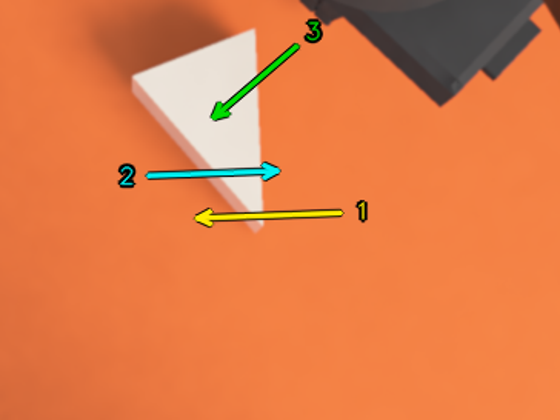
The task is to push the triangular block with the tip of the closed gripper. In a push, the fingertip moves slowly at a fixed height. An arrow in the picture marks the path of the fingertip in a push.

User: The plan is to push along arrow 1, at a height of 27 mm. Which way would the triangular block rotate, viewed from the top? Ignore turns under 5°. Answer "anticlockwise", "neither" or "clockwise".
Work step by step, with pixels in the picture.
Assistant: The push goes from (340, 212) to (197, 218).
In the picture, it goes mostly left.
The center of mass is at (214, 117). Projected to the push's height, it's at (215, 113).
The push's line passes below the center of mass.
Pushing left, below the center of mass, turns it clockwise.
Answer: clockwise
